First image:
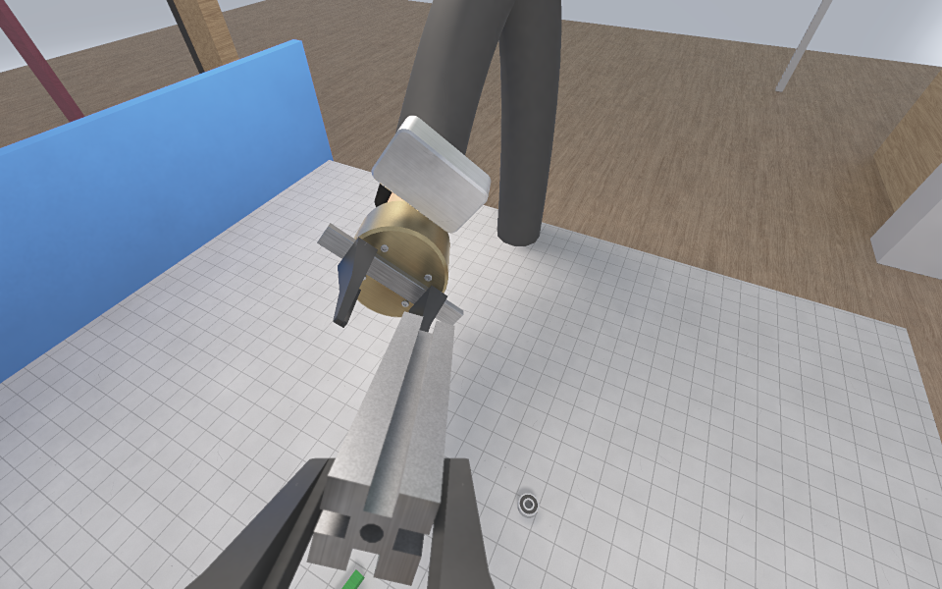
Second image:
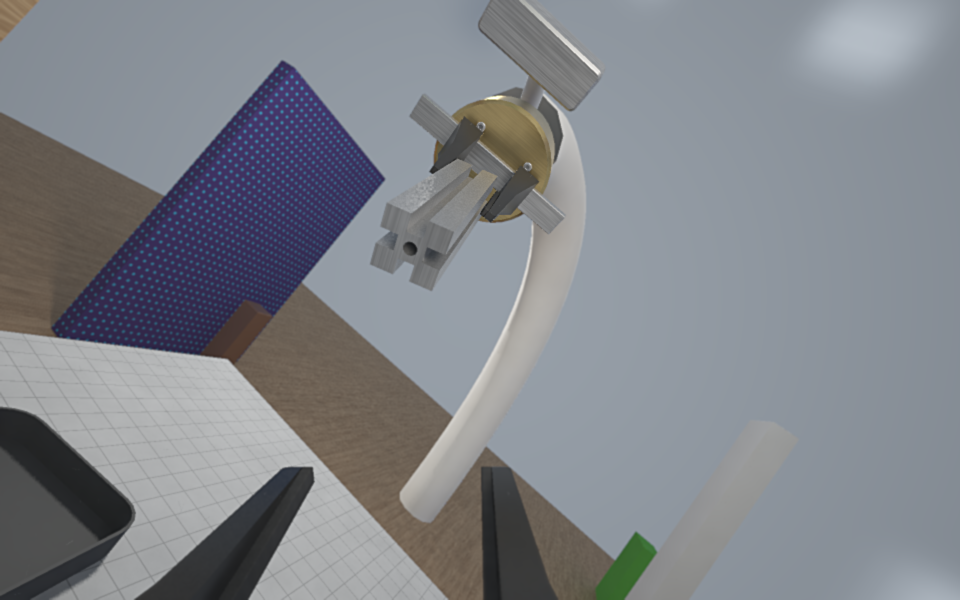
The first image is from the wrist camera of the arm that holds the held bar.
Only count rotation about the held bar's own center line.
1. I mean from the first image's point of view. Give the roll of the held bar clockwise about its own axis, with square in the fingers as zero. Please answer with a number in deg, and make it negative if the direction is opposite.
17

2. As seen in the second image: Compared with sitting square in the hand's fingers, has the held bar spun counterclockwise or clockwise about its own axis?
Counterclockwise
